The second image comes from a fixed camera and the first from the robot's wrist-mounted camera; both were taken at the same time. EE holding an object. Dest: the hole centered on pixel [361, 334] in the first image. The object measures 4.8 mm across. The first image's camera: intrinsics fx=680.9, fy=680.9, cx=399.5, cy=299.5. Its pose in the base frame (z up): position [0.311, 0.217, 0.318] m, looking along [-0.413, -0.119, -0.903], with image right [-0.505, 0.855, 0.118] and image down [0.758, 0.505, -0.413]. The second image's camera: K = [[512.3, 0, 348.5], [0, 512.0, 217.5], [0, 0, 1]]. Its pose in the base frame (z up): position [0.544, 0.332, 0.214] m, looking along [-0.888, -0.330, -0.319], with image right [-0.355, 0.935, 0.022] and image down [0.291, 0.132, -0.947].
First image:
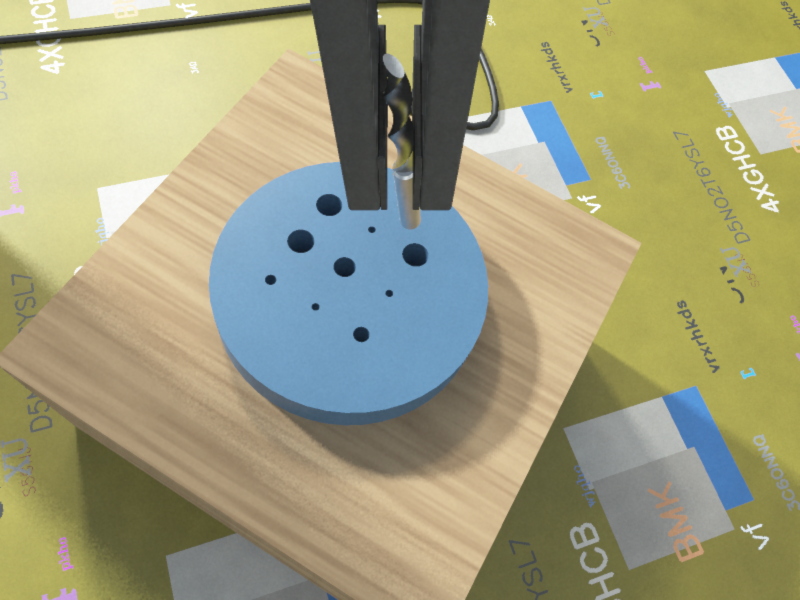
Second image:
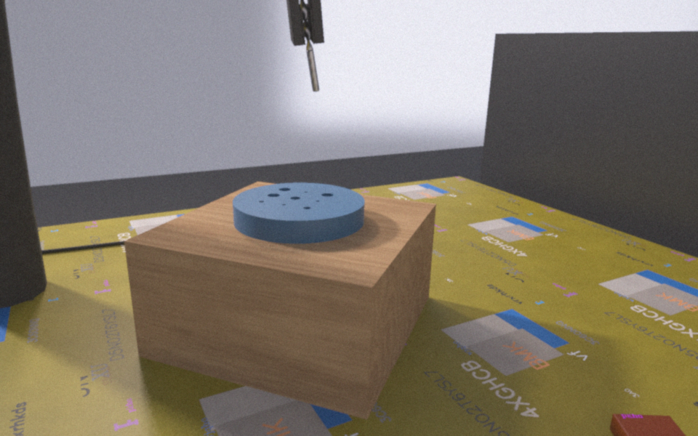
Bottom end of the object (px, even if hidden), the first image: (410, 220)
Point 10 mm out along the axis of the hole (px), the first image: (363, 323)
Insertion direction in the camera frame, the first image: [-0.12, 0.41, 0.90]
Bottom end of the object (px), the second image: (316, 91)
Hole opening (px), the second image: (307, 207)
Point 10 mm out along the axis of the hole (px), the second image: (307, 194)
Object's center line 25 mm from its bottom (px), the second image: (310, 51)
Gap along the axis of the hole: 81 mm
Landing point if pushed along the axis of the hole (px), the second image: (316, 209)
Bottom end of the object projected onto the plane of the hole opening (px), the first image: (378, 345)
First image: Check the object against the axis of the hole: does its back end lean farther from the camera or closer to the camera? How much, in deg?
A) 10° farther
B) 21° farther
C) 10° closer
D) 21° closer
C
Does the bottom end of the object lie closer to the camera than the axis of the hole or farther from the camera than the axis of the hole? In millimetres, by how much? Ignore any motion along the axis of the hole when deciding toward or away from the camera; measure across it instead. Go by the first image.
2 mm closer
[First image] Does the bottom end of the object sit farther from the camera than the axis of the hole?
No
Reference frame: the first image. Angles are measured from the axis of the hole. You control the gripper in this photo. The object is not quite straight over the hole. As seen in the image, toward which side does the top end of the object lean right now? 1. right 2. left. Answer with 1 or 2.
2
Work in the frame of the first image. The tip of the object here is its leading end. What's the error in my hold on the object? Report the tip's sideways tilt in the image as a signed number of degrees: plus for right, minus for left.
8°
